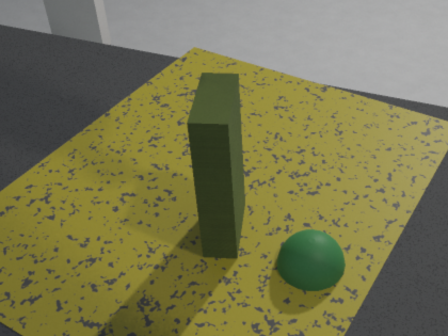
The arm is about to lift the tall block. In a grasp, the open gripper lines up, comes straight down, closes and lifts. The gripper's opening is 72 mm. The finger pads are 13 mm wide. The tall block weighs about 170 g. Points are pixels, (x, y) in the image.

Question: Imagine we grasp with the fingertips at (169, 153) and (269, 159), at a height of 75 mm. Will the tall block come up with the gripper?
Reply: Yes.
